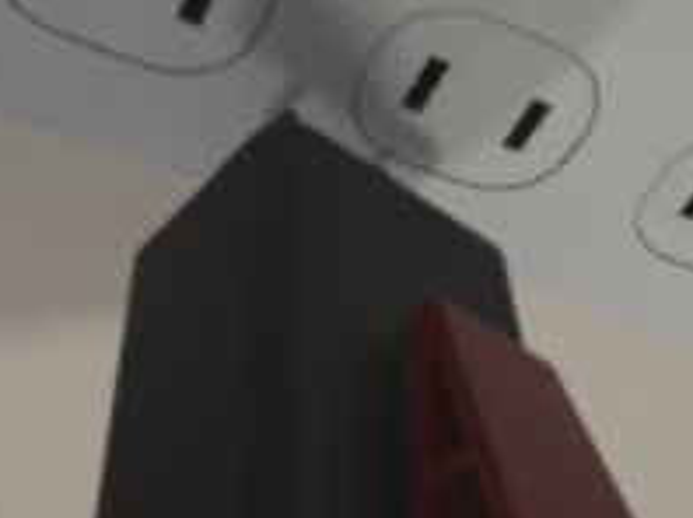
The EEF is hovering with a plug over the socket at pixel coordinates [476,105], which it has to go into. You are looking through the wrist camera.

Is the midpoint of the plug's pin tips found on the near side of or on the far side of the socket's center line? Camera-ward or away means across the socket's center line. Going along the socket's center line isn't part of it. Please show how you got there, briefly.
Leading end at [320, 155], socket at [476, 105]
Gap along the axis ≈ 1.4 mm
Pushed straight in, it lands at [321, 147]
Its miss has a component of 36.4 px to the far side
Scale that way ≈ 7.23 px/mm
Offset = 36.4 / 7.23 = 5.0 mm
Answer: Far side
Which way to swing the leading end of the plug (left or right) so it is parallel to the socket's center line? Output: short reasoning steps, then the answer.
Leading end at [320, 155]
30 mm back along its center line: [328, 361]
If it were straight, that would be at [310, 367]
The difference has a component of 18.8 px right
At about 11.34 px/mm, that's 18.8 / 11.34 = 1.7 mm
Its back end leans asin(1.7 / 30) = 3° that way, so its leading end points left
Answer: Right
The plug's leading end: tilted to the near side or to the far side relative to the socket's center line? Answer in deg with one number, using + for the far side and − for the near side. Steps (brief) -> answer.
Leading end at [320, 155]
30 mm back along its center line: [328, 361]
If it were straight, that would be at [310, 367]
The difference has a component of 4.1 px to the near side
At about 7.35 px/mm, that's 4.1 / 7.35 = 0.6 mm
Its back end leans asin(0.6 / 30) = 1° that way, so its leading end points to the far side
Answer: +1
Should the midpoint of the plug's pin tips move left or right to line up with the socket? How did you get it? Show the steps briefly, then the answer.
Leading end at [320, 155], socket at [476, 105]
Gap along the axis ≈ 1.4 mm
Pushed straight in, it lands at [321, 147]
Its miss has a component of 157.4 px left
Scale that way ≈ 9.13 px/mm
Offset = 157.4 / 9.13 = 17.2 mm
Answer: Right
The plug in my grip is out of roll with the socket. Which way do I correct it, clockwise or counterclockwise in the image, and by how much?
Counterclockwise, by 16°.
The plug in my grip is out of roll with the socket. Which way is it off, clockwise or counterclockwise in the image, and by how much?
Clockwise, by 16°.
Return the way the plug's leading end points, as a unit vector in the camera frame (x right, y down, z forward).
[-0.14, -0.64, 0.75]
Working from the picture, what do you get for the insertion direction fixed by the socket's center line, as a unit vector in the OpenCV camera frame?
[-0.09, -0.66, 0.75]
